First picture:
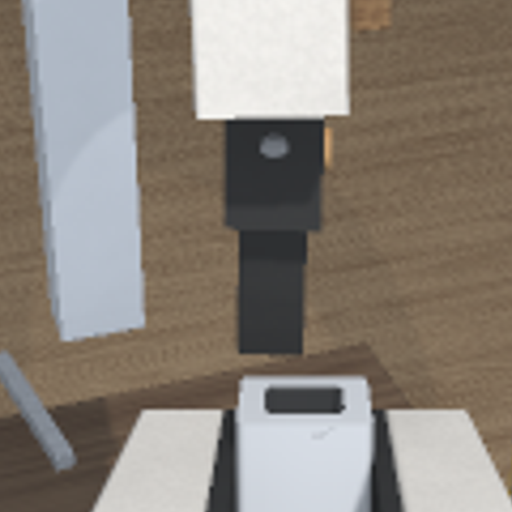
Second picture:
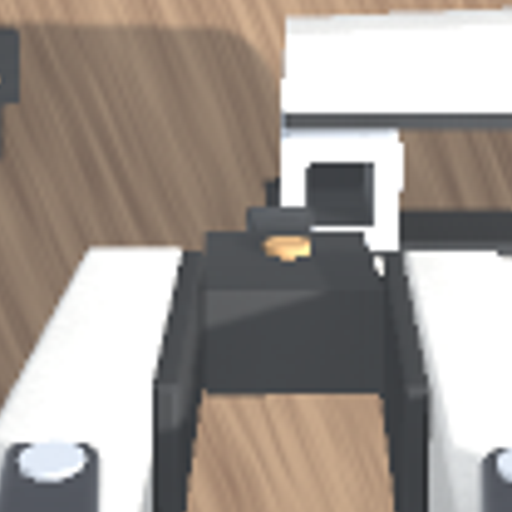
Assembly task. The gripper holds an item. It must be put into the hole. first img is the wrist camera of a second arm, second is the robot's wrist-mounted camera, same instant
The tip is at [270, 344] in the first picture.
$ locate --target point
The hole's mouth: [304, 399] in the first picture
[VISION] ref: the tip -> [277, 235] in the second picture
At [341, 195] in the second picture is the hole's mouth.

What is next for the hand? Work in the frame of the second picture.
Swing the item's back end 2 degrees left, pivoting on its tip. Shift the item 8.5 mm right and 3.0 mm toward the camera. Then guide it straight in.
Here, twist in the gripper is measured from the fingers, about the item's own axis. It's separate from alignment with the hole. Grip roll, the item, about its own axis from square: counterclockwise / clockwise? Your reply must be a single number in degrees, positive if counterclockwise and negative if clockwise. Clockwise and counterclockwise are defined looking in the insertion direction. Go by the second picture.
0
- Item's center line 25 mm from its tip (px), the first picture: [276, 136]
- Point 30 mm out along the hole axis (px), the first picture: [304, 136]
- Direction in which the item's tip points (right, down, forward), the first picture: [-0.03, 0.97, 0.25]
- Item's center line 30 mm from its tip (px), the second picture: [290, 318]
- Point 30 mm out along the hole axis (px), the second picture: [357, 277]
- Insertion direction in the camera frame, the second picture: [0.00, -0.15, 0.99]
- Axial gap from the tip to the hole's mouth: 3.9 mm
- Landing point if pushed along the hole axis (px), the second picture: [276, 225]
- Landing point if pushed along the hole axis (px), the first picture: [270, 375]
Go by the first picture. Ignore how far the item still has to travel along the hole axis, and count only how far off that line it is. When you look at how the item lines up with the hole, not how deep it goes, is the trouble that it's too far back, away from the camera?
Yes
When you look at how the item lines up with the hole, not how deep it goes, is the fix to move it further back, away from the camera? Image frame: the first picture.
No
